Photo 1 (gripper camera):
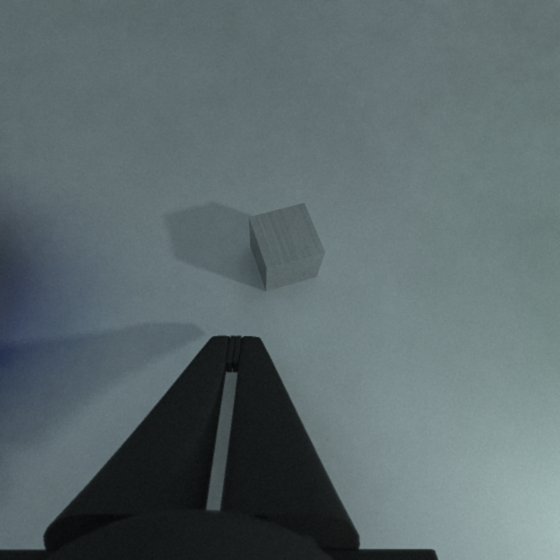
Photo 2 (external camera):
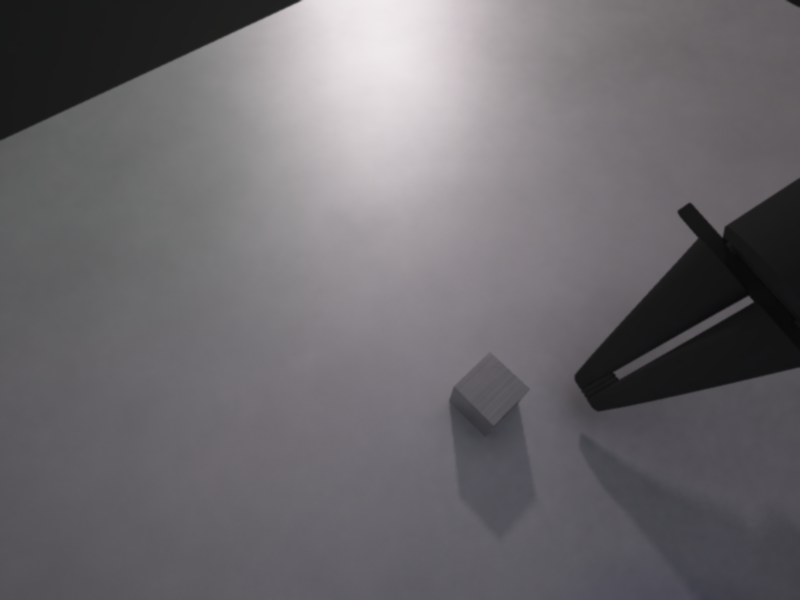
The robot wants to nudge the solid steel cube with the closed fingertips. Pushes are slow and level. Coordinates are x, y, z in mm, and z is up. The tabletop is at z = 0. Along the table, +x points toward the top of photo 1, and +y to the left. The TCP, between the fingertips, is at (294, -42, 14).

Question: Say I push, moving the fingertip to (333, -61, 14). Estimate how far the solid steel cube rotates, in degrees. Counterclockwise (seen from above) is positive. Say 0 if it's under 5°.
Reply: 0
